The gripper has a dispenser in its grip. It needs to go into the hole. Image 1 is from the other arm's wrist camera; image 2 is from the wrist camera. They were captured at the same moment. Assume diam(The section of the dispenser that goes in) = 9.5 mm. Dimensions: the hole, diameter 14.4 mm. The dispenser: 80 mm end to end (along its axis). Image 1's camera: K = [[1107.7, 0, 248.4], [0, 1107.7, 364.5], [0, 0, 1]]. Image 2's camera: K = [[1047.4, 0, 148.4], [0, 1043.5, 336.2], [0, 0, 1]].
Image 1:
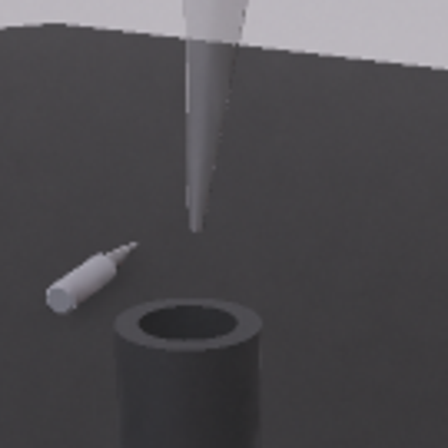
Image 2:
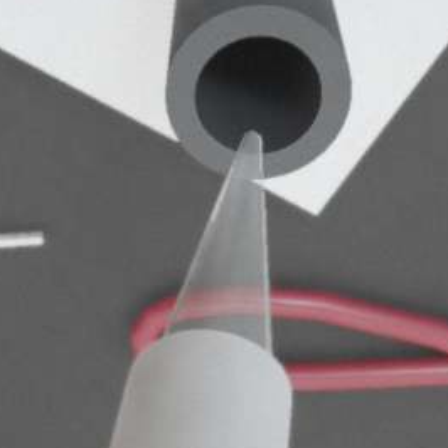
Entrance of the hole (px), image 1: (188, 322)
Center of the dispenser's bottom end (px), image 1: (195, 230)
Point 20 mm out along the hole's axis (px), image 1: (186, 185)
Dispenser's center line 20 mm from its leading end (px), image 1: (208, 81)
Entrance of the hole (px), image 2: (257, 97)
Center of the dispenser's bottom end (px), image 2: (252, 139)
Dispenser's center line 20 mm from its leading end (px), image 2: (232, 253)
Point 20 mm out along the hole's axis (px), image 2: (263, 181)
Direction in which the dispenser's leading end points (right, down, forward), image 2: [0.16, -0.64, 0.75]
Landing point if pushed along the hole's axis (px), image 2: (249, 83)
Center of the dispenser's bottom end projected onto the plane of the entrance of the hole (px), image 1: (196, 326)
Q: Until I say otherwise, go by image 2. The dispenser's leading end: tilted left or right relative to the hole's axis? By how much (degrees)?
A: Right, 6°
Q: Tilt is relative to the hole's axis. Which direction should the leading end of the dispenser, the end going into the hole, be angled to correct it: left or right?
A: left
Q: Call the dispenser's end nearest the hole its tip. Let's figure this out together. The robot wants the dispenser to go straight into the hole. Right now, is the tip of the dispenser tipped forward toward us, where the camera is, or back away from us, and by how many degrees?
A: Forward toward us, 3 degrees.
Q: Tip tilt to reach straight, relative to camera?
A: 3° away from the camera.
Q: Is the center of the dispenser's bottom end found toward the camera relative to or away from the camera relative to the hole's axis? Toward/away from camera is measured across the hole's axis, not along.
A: Toward
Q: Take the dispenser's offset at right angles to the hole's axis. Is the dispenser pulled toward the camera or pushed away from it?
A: pulled
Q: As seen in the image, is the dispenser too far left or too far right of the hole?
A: Too far left
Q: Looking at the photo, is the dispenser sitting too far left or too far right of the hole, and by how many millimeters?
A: Too far left, 0.9 mm
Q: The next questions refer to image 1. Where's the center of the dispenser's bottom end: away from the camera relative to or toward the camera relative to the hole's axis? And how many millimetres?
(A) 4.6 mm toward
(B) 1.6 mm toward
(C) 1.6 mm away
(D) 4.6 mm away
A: B
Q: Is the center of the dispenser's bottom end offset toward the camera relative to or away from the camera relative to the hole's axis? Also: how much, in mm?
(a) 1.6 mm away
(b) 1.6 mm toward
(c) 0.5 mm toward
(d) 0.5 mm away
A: b
